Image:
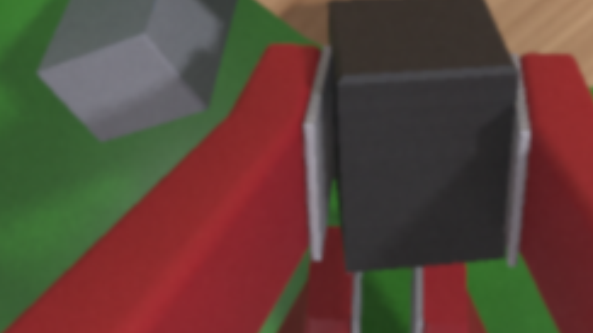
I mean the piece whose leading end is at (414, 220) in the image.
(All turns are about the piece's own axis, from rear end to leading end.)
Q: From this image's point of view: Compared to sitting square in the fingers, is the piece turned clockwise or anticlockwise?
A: anticlockwise
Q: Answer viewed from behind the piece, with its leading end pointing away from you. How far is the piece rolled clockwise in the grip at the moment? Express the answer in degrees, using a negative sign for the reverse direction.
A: -10
